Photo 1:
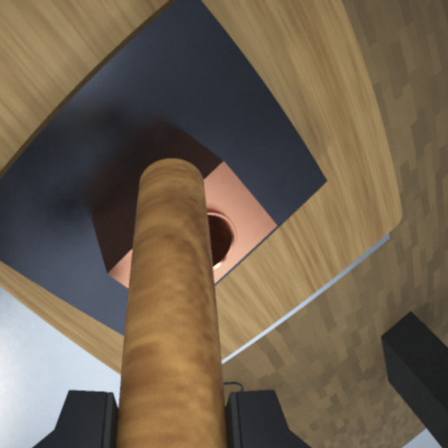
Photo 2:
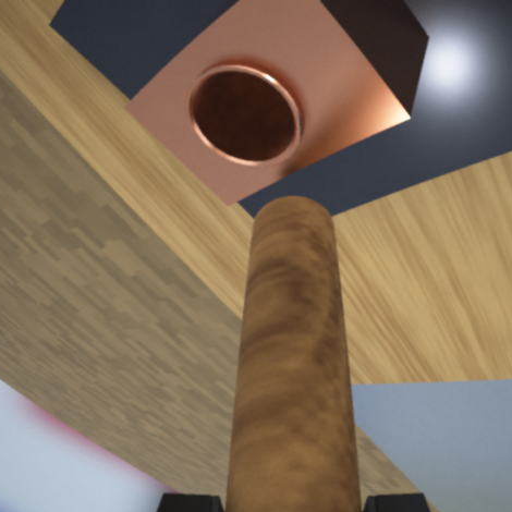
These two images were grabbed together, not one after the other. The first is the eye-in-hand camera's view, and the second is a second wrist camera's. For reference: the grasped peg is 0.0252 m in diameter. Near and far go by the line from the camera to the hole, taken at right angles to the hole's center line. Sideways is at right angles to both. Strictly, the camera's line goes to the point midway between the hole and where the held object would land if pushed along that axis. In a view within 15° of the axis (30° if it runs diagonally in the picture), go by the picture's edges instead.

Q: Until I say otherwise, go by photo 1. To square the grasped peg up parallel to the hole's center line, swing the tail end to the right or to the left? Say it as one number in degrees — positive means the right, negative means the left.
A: 21.1

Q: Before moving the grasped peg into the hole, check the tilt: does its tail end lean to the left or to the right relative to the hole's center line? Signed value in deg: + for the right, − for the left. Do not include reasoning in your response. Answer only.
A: -21.1

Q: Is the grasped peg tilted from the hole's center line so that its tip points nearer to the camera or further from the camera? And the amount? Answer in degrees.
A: nearer, 0.9 degrees

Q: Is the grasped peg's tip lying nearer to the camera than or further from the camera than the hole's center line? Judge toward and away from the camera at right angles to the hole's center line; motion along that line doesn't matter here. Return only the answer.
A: nearer

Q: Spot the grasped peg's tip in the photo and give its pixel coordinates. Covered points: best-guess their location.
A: (171, 183)

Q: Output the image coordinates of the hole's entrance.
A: (203, 245)

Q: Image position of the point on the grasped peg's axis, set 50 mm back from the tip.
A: (171, 279)

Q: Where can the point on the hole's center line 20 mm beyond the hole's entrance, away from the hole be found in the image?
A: (220, 269)

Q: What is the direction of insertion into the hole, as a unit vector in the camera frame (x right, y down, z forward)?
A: [-0.30, -0.53, 0.80]

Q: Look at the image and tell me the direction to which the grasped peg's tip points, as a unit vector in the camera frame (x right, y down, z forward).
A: [0.00, -0.72, 0.70]

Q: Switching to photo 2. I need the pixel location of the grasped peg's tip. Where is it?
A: (293, 227)

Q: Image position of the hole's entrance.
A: (241, 120)

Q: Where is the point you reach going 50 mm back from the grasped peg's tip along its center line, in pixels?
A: (293, 348)

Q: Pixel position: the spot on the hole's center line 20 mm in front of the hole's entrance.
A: (211, 163)

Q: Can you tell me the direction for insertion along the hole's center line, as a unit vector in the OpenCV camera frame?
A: [0.30, -0.81, 0.51]

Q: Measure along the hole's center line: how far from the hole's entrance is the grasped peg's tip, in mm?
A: 4.0 mm

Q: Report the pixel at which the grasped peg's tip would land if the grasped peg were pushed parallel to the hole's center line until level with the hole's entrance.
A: (297, 218)

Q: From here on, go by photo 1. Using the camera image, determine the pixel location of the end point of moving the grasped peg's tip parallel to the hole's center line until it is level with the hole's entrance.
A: (168, 179)
